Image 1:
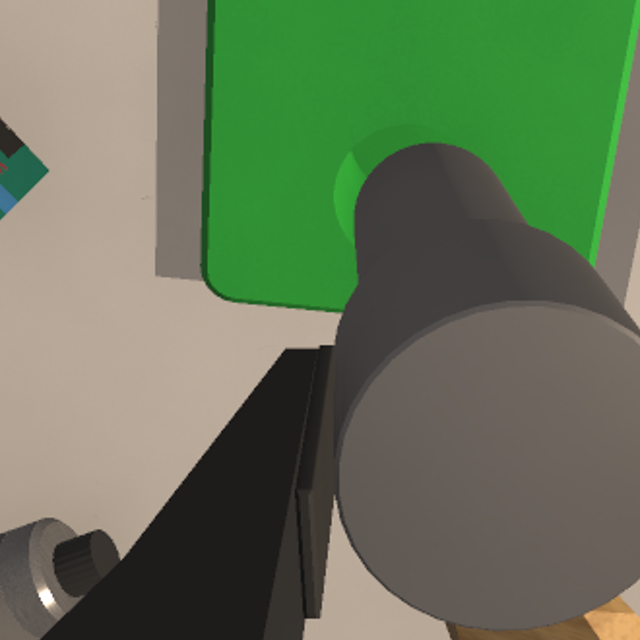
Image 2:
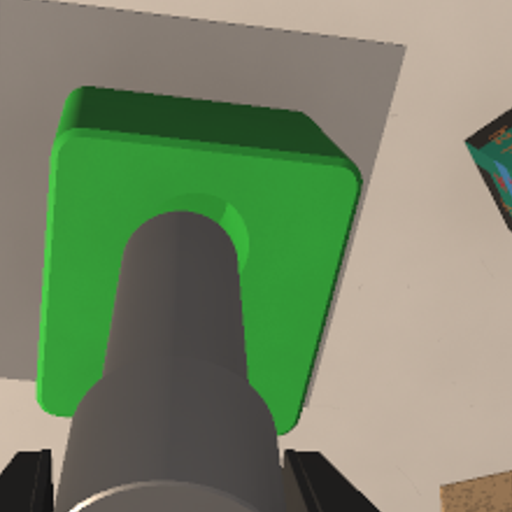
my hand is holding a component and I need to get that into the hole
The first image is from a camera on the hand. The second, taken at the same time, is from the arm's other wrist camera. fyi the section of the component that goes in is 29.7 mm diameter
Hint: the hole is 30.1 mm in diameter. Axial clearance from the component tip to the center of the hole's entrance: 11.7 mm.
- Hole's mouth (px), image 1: x=408, y=198
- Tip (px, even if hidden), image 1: x=431, y=218
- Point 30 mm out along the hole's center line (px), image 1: x=406, y=251
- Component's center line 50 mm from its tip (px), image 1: x=457, y=297
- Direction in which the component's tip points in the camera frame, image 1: [-0.08, -0.36, 0.93]
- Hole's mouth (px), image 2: x=193, y=249
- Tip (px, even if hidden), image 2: x=179, y=264
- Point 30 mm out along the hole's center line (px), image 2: x=202, y=291
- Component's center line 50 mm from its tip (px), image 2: x=175, y=366
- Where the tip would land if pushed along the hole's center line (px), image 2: x=176, y=248
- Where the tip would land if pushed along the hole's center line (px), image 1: x=430, y=199
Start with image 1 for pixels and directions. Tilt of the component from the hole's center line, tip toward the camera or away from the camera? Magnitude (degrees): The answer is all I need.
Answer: Away, 5.0°
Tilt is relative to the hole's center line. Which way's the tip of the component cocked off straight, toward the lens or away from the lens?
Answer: Away
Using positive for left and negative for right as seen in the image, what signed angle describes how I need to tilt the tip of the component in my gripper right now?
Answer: -4.4°
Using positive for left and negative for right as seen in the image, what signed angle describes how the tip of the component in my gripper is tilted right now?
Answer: 4.4°
